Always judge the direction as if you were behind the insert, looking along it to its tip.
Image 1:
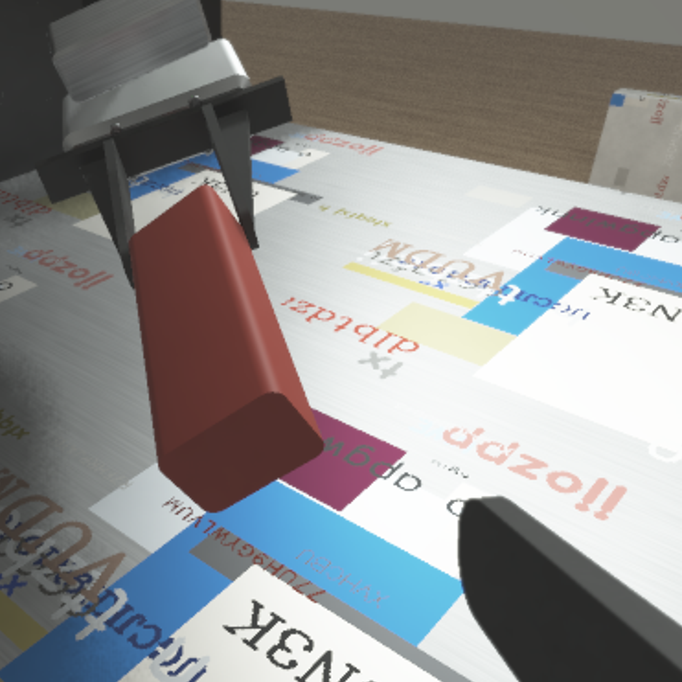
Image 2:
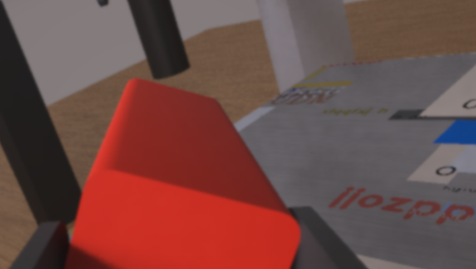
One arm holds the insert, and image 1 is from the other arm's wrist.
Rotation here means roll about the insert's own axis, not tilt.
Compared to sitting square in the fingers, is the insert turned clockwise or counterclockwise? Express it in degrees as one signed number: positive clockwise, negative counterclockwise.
19

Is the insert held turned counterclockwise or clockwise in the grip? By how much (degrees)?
19° clockwise
